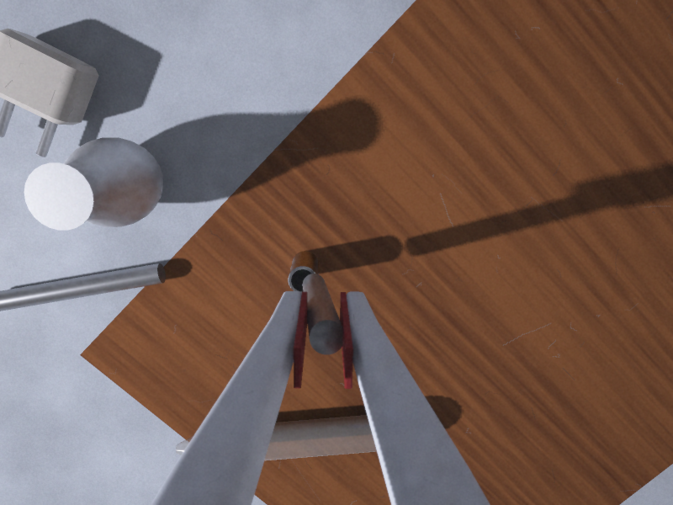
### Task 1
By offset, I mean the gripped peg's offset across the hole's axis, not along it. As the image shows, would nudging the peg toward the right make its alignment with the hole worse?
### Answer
Yes

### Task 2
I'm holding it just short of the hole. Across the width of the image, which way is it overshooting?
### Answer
To the right.

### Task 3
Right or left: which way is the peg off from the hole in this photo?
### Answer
It's off to the right.

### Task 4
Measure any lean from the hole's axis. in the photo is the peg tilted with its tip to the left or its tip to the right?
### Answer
left

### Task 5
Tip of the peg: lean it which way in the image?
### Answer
Right

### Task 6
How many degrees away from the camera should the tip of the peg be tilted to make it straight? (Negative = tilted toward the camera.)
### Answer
-8°

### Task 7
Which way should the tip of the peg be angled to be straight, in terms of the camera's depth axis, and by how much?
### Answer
Toward the camera, 8°
